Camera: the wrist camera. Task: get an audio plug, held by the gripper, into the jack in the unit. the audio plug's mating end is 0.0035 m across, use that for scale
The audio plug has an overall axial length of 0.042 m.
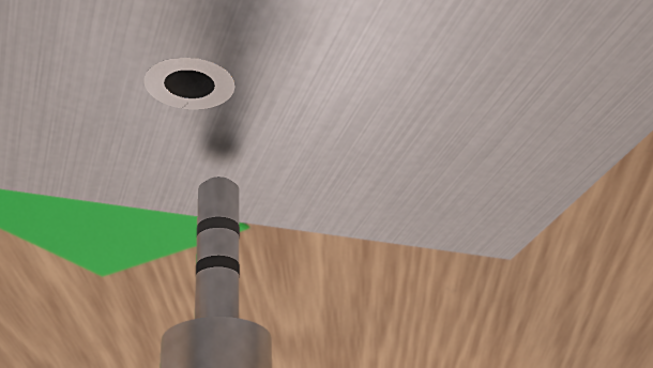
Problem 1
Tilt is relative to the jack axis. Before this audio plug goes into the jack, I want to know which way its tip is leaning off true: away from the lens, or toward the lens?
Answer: Away from the lens
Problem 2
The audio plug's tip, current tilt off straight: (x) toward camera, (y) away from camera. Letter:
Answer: y
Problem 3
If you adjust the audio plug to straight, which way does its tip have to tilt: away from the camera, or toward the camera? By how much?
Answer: Toward the camera, 3 degrees
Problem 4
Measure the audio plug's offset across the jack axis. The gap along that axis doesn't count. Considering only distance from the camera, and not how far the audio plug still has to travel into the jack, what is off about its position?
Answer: It is too far from the camera
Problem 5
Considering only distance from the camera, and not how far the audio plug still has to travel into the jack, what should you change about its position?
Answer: Move it closer to the camera
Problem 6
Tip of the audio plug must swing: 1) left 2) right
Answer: 2
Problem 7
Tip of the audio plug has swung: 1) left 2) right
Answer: 1
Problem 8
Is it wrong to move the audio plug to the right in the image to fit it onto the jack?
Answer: Yes
